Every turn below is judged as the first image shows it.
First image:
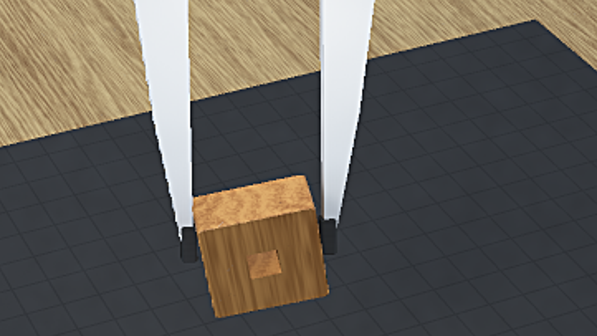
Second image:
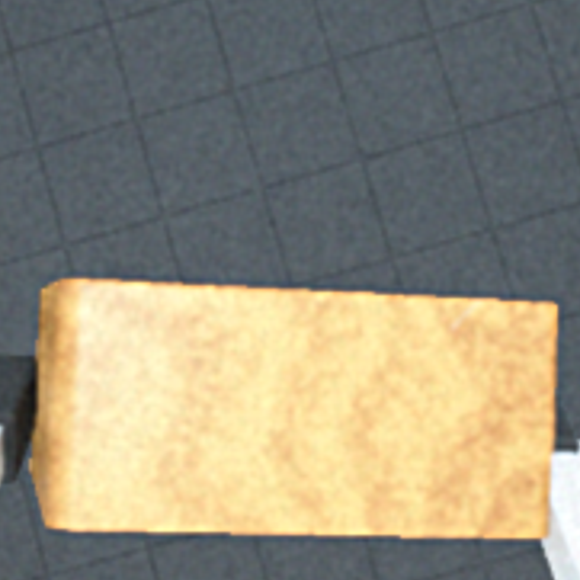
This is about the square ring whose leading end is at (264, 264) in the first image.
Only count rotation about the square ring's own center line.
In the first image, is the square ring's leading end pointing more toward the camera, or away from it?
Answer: Toward
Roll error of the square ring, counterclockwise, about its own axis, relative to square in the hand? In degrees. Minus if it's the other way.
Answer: 11
